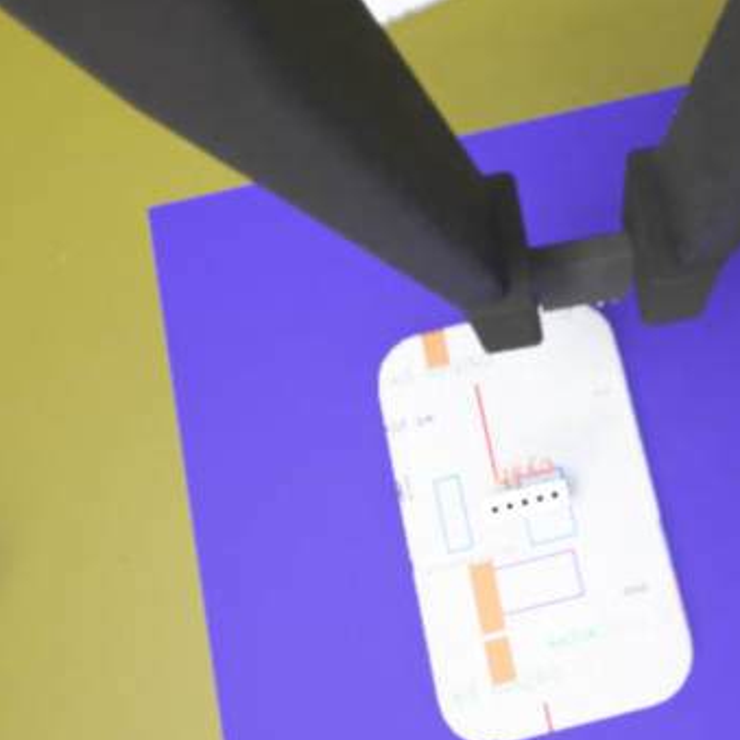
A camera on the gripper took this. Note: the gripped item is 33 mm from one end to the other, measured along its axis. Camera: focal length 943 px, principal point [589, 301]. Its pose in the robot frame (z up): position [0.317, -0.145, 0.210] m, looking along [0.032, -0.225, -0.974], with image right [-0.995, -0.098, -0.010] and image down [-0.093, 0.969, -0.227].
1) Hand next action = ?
Turn the gripped item 3 degrees anticlockwise, as seen from its back end. Shift the gripped item 9.9 mm to the left and 31.6 mm toward the bottom of the picture. Then push it straight in.
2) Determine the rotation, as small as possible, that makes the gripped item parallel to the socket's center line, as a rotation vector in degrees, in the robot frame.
[0, 0, 0]
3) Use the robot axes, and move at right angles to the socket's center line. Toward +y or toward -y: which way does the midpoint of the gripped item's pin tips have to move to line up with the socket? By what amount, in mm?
32.4 mm +y
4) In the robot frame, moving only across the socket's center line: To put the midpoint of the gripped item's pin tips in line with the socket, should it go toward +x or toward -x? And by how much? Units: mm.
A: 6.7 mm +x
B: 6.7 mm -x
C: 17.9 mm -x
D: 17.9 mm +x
A
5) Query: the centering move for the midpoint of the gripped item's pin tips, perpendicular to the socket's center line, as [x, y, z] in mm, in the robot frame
[6.7, 32.4, 0.0]
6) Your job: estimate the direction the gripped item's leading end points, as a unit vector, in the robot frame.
[0.01, 0.00, -1.00]
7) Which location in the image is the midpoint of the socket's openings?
[524, 502]
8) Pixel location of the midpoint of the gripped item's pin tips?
[584, 305]
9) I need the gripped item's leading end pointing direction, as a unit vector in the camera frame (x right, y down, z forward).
[0.00, 0.23, 0.97]
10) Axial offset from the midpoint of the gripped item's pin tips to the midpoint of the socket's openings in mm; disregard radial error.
Hard to tell when looking along the axis: probably 0 to 11 mm. A look from the side would help.
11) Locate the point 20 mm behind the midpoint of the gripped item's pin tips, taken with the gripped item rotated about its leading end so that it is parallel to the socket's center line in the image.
[582, 275]
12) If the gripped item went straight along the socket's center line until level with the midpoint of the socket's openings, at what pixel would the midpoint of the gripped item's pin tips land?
[584, 315]
